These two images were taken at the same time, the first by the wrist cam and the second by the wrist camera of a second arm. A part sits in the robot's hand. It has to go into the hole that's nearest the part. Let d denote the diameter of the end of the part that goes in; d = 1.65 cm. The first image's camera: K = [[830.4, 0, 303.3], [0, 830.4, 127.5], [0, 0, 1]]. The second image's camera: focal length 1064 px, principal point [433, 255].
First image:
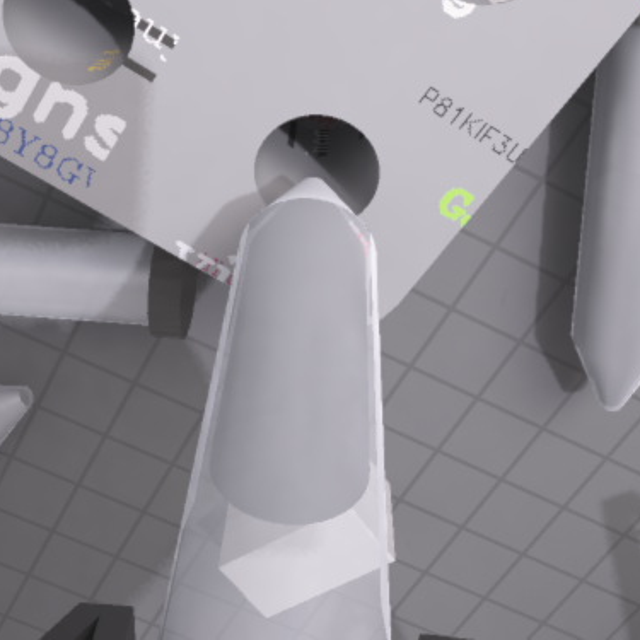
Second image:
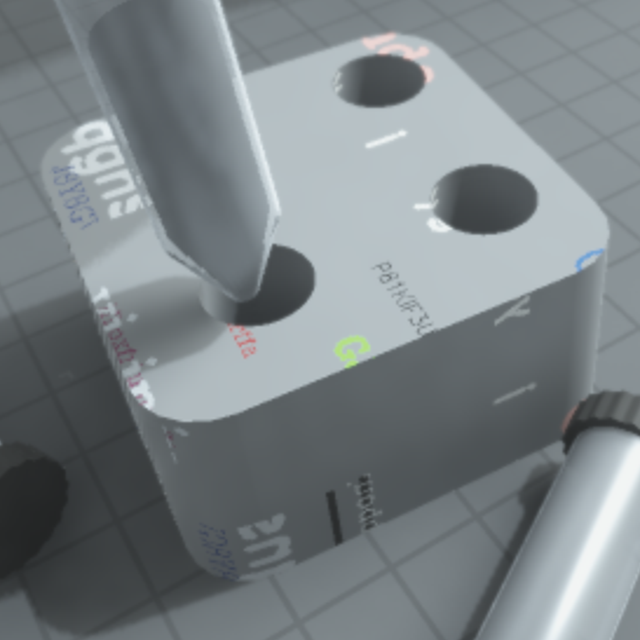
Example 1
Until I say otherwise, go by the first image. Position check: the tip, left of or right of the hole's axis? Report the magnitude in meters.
0.0004 m left
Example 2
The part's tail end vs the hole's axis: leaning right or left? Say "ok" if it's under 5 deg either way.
ok
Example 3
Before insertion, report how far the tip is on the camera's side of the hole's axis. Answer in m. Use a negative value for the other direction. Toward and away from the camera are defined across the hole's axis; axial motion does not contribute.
-0.0024
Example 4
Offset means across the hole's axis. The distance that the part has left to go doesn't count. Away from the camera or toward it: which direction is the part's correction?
Toward the camera.
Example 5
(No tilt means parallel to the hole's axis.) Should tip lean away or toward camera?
away
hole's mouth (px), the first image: [316, 173]
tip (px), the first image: [312, 190]
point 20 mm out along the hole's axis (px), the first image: [311, 247]
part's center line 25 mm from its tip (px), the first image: [302, 312]
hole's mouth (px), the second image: [257, 283]
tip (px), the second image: [244, 290]
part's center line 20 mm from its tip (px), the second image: [208, 193]
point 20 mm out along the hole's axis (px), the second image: [234, 176]
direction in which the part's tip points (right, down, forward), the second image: [0.10, 0.66, 0.75]
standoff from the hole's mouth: 0.0004 m
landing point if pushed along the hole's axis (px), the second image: [244, 292]
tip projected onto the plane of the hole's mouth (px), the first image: [312, 188]
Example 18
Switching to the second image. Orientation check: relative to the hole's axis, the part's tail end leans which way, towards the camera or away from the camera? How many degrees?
4 deg towards
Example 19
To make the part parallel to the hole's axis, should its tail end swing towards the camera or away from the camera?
away
